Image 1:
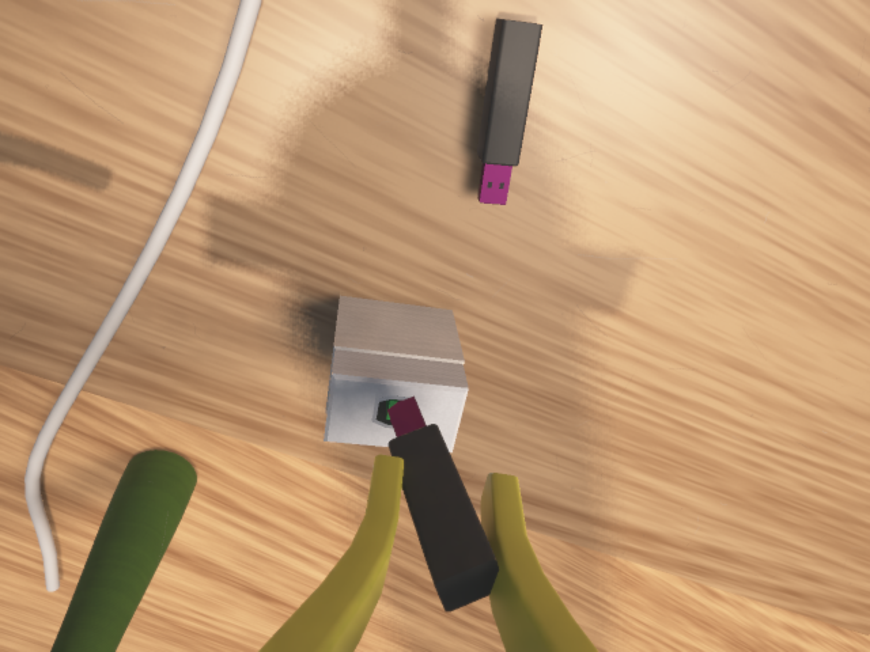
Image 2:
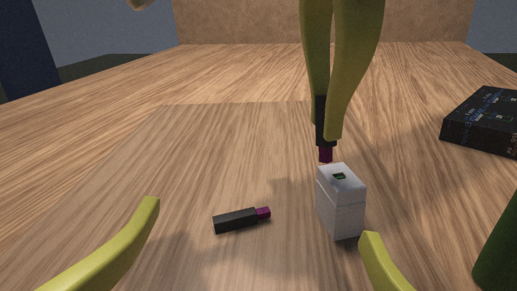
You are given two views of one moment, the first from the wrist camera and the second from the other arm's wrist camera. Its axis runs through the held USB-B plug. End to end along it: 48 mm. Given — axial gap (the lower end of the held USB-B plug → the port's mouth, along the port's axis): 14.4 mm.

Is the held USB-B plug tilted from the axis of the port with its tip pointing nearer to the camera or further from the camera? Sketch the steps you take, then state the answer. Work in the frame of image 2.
If it were straight, the held USB-B plug would be seen about 59° from end-on
It's seen about 72° from end-on
Its tail end leans 72 - 59 = 13° further from the camera, so its tip points nearer to the camera
So: Nearer

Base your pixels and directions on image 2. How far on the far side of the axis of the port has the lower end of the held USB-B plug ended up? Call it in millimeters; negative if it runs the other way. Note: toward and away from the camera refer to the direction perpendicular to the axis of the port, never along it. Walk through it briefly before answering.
Image 2: tip at (326, 161), port at (339, 176)
Image 1: tip at (403, 412), port at (392, 412)
Let g be the gap along the axis, d the offset away from image 2's camera, and s the offset to the right in image 2
s ≈ -10.3 mm
In image 2 it looks 9.6 mm out along the axis: 0.84 g + 0.55 d + 0.01 s = 9.6
In image 1 it looks 2.8 mm across the axis (right is positive): 0.8 d - 0.6 s = 2.8
Solving: g = 14.3 mm, d = -4.2 mm
So: -4.2

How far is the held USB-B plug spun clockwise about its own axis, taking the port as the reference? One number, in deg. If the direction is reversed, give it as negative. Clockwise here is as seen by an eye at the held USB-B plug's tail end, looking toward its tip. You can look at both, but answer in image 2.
-25

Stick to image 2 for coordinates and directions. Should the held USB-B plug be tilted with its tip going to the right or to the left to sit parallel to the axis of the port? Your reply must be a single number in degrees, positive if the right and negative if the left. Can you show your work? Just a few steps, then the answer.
Tip at (326, 161)
30 mm back along its center line: (326, 121)
If it were straight, that would be at (328, 124)
The difference has a component of 2.7 px to the left
At about 1.47 px/mm, that's 2.7 / 1.47 = 1.8 mm
Its tail end leans asin(1.8 / 30) = 3° that way, so its tip points to the right
So: -3
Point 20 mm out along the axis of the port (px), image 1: (393, 462)
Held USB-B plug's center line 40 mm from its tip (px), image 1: (455, 547)
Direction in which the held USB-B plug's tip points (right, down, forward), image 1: [-0.29, -0.53, 0.80]
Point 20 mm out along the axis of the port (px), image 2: (341, 153)
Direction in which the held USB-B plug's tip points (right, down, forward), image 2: [0.06, 0.97, 0.25]
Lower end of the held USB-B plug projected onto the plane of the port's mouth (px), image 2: (325, 178)
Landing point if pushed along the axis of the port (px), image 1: (401, 379)

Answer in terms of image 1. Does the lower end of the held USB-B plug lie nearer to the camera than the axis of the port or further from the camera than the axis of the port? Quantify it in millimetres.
Nearer, 10.7 mm

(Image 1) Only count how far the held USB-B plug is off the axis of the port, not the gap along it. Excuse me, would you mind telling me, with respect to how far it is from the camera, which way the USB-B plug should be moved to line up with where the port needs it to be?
Farther from the camera
